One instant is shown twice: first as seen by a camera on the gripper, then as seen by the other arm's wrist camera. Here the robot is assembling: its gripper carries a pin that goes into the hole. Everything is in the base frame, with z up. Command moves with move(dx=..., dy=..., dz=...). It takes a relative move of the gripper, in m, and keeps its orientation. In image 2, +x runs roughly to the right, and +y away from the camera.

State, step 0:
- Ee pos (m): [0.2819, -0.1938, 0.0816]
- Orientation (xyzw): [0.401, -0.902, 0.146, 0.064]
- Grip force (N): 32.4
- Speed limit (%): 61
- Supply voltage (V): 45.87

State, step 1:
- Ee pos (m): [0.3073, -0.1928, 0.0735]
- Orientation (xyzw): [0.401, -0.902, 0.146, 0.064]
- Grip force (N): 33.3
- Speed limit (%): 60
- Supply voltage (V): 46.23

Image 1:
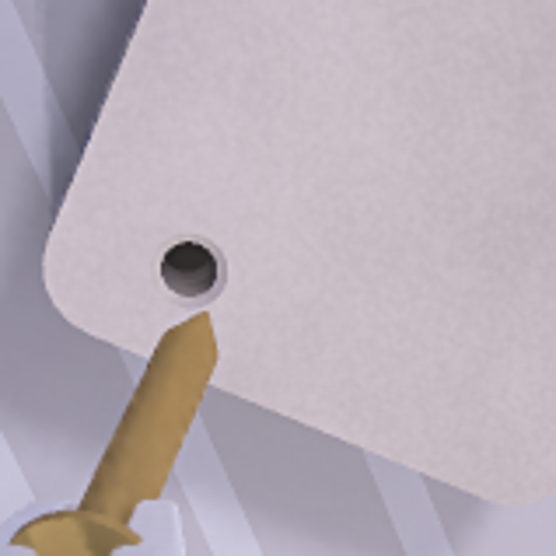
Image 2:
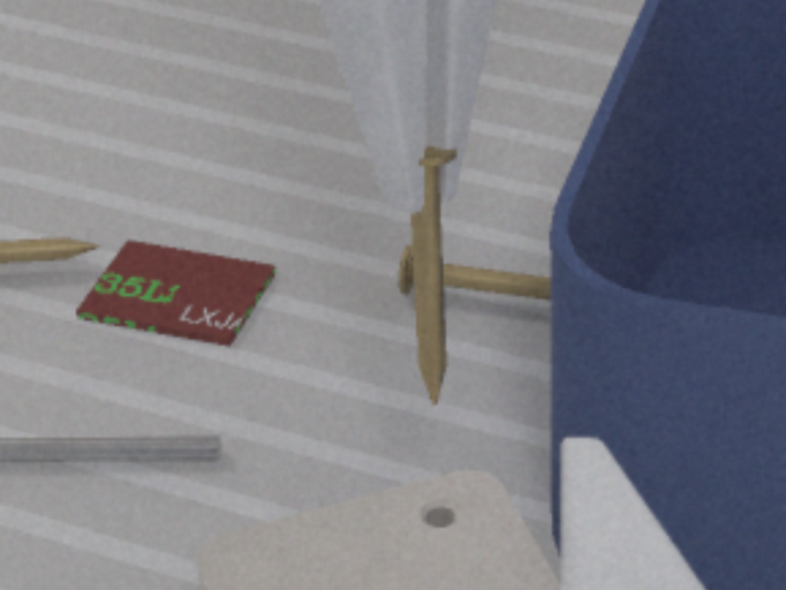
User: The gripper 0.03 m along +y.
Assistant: move(dx=0.0000, dy=0.0300, dz=0.0000)
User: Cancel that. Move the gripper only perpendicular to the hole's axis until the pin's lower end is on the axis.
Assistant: move(dx=-0.0001, dy=0.0012, dz=0.0000)
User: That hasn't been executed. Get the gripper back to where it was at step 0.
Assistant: move(dx=-0.0254, dy=-0.0010, dz=0.0081)
